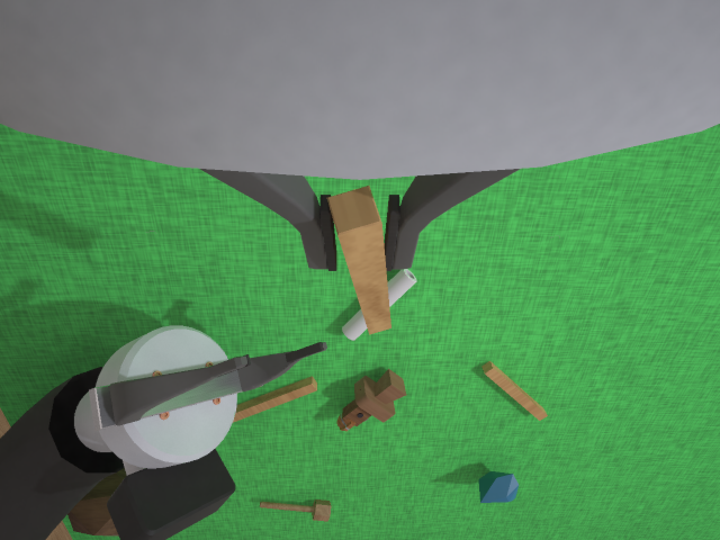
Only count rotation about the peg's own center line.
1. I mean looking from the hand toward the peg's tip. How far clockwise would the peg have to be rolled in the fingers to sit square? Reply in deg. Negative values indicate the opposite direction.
16
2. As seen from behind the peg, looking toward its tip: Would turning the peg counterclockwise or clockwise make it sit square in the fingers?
Clockwise
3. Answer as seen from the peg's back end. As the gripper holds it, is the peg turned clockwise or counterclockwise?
Counterclockwise
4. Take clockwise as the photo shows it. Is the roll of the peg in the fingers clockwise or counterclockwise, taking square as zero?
Counterclockwise
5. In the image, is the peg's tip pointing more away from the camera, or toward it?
Away
